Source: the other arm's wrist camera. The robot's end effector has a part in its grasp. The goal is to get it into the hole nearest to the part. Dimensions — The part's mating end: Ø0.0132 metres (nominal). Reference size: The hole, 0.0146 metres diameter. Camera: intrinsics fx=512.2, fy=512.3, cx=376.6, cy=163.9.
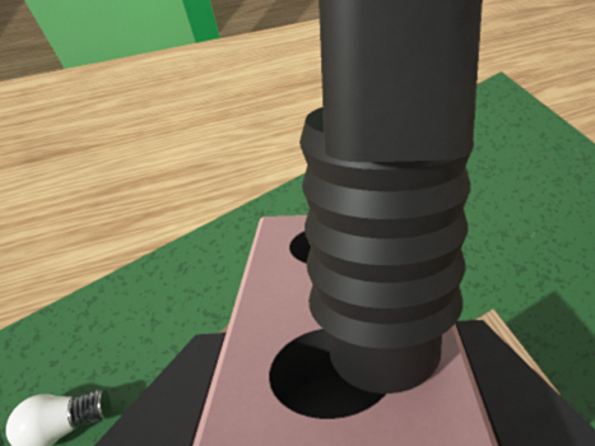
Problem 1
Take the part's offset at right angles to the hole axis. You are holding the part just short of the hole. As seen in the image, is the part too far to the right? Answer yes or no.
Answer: Yes
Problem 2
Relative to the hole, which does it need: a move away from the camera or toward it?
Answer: toward
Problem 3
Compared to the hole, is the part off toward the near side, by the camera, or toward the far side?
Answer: Toward the far side, 2 mm.
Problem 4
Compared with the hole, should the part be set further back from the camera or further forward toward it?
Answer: Further forward
